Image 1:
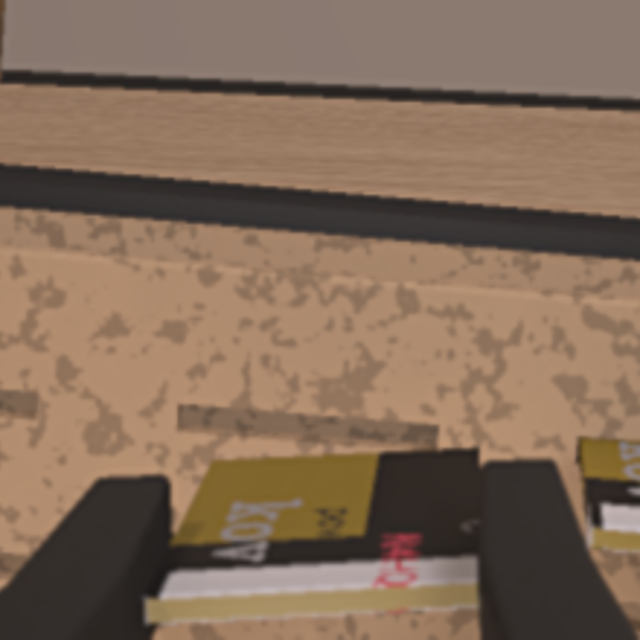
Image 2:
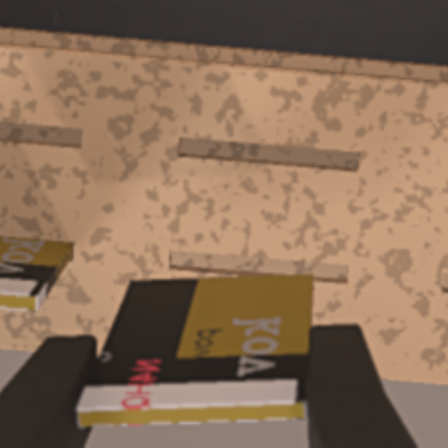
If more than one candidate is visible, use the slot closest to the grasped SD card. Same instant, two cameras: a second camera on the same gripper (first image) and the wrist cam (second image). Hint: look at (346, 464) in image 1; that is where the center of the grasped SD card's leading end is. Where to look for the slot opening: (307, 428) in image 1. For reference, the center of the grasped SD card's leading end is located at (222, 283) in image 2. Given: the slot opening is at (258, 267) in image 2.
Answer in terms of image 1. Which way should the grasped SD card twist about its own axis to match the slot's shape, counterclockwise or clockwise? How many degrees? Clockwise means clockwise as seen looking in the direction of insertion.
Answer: 7° clockwise
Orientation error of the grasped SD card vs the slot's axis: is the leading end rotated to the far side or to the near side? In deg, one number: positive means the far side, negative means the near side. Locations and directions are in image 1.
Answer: 5
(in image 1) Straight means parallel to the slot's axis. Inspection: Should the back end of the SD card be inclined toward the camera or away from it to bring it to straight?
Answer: The back end should be inclined 5° away from the camera.
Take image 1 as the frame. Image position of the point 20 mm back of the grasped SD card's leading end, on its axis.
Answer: (327, 543)
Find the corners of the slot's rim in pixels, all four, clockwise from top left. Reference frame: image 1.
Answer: (178, 403), (439, 424), (436, 452), (176, 431)
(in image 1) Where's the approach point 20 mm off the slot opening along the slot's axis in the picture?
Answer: (280, 516)
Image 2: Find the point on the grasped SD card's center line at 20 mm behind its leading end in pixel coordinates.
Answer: (204, 358)
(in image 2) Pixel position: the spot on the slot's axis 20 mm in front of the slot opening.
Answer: (249, 323)
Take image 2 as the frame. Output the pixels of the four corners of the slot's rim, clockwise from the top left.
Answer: (170, 250), (348, 264), (347, 284), (168, 269)
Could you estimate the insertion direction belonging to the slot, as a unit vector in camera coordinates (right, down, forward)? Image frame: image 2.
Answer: [-0.02, -0.09, 1.00]
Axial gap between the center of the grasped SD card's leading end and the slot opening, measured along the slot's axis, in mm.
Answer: 7.7 mm
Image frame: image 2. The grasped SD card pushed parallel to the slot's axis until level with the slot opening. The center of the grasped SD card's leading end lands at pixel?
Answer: (227, 264)
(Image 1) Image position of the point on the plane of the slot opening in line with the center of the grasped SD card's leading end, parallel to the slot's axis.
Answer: (353, 432)
